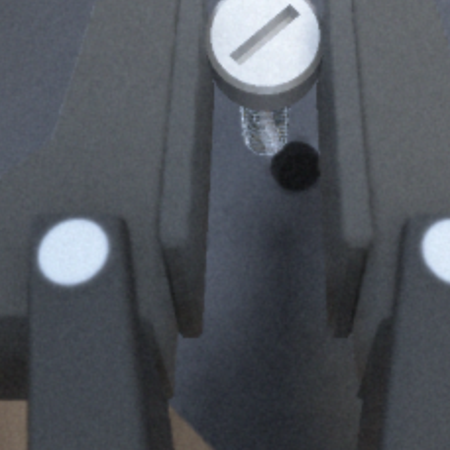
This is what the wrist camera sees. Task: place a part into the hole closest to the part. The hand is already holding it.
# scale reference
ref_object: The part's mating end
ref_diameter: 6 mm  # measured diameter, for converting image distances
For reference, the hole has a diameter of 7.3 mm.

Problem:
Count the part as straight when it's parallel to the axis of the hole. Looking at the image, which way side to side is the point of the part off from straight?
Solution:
Left
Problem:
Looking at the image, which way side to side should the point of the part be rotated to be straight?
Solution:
Right
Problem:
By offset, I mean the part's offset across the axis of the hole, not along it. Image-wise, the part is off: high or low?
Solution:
High
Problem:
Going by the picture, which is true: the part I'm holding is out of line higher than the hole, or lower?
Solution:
higher
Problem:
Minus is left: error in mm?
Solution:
-3 mm
